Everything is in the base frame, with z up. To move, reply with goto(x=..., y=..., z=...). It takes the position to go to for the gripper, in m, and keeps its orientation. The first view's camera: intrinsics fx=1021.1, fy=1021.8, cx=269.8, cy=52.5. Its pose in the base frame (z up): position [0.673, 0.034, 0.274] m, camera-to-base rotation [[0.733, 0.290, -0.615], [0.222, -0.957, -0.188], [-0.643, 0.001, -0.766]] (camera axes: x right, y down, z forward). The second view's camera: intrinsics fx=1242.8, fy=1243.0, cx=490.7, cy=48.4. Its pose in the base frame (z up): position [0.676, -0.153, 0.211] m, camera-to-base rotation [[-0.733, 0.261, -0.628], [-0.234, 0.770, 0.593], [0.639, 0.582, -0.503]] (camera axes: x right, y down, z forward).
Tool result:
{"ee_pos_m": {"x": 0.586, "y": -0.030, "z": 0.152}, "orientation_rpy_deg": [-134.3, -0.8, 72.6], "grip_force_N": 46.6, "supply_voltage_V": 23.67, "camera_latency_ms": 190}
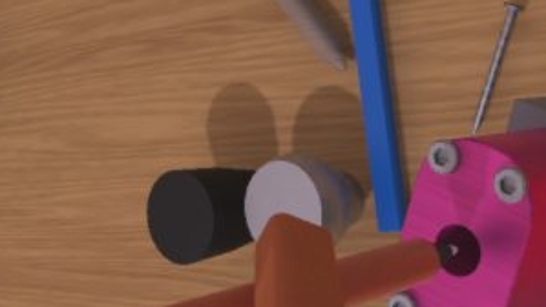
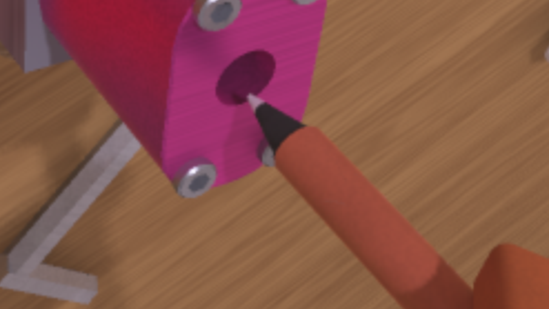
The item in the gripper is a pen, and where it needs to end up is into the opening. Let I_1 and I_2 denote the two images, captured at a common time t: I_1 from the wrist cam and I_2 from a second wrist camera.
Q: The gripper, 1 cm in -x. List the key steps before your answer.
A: Now at {"x": 0.586, "y": -0.030, "z": 0.152}
Move by {"x": -0.010, "y": 0.000, "z": 0.000}
x: 0.586 - 0.010 = 0.576
y: -0.030 + 0.000 = -0.030
z: 0.152 + 0.000 = 0.152
=> goto(x=0.576, y=-0.030, z=0.152)
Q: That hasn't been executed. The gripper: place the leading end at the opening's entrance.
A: goto(x=0.585, y=-0.031, z=0.149)
